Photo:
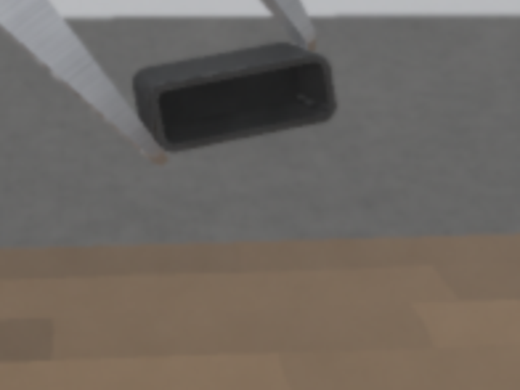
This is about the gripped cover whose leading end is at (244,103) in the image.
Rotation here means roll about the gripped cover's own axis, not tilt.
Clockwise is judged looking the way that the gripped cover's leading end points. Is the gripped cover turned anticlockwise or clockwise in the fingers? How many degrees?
anticlockwise, 26°
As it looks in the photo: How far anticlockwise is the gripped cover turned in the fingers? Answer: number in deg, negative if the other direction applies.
-26
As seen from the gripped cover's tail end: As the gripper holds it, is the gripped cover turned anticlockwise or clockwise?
anticlockwise
